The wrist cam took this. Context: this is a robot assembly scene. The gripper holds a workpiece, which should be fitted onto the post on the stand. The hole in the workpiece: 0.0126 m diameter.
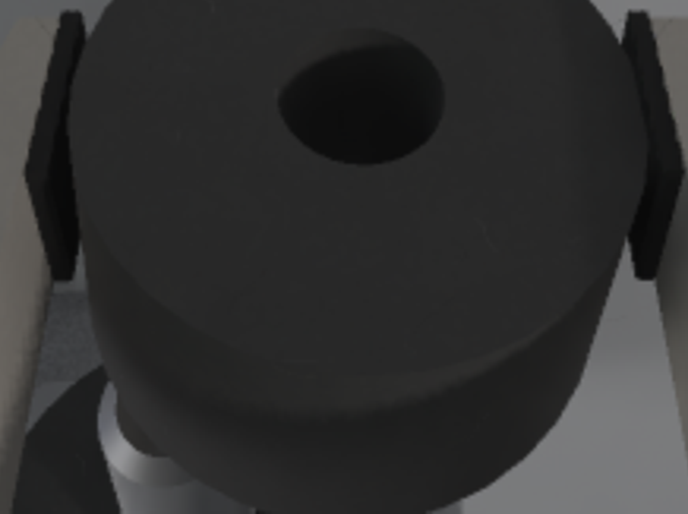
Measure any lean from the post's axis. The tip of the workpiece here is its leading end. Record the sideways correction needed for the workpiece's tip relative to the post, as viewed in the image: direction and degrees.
Right, 3.7°

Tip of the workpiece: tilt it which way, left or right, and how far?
3.7° to the right

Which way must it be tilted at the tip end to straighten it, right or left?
right

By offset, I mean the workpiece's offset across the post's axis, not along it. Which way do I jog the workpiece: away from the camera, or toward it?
toward

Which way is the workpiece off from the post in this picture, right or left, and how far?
Right, 15.4 mm

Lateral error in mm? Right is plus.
15.4 mm

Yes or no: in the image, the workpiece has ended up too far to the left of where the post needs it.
No

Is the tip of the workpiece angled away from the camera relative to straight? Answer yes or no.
no

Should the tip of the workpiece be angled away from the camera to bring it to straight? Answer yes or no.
yes

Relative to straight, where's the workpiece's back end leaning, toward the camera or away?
It's leaning away from the camera.
